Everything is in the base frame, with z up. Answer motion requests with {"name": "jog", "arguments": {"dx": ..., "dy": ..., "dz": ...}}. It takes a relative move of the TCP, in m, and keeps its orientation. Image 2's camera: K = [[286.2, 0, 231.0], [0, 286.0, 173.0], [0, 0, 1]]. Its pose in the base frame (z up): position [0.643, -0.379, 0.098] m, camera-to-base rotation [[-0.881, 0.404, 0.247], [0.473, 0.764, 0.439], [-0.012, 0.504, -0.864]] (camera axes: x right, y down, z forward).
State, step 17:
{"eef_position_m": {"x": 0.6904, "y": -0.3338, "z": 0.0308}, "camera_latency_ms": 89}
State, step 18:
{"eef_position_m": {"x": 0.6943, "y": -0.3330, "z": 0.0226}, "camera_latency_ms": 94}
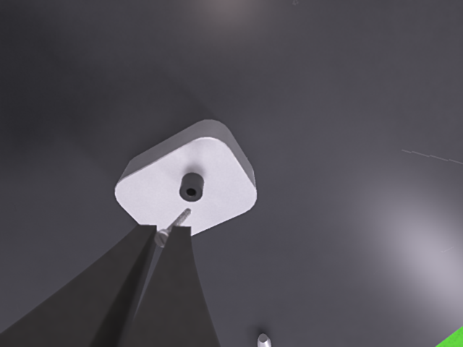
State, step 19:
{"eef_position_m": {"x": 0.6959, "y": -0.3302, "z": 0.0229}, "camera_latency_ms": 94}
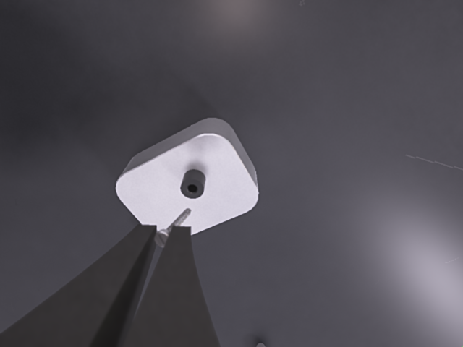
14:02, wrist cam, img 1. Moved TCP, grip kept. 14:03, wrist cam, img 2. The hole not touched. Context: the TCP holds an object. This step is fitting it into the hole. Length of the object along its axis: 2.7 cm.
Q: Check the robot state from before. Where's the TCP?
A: {"x": 0.6959, "y": -0.3302, "z": 0.0229}

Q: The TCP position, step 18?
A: {"x": 0.6943, "y": -0.3330, "z": 0.0226}
